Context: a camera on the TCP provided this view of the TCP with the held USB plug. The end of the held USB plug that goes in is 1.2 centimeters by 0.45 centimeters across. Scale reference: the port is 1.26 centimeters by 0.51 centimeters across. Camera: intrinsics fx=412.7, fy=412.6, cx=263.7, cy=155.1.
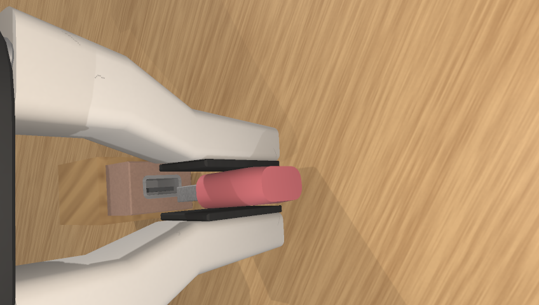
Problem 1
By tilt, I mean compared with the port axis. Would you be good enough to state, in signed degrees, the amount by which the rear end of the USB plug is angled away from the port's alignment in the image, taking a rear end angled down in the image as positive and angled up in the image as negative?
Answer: -2°
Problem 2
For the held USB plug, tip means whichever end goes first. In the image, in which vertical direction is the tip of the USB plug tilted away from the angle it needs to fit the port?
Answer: Down
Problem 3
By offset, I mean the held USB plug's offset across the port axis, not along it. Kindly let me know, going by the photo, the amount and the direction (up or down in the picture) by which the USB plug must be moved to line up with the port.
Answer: Up, 3 mm
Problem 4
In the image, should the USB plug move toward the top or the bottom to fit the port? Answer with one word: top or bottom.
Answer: top
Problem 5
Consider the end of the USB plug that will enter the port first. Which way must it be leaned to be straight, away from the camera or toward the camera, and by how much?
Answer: Toward the camera, 3°
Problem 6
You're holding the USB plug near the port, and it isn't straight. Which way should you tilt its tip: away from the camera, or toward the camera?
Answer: toward
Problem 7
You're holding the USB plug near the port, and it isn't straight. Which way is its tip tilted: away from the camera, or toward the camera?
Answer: away
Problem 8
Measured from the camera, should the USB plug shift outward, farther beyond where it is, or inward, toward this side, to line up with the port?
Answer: Inward
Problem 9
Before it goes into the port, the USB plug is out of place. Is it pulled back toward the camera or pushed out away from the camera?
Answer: Pushed out
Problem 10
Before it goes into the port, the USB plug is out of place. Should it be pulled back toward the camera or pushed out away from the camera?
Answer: Pulled back
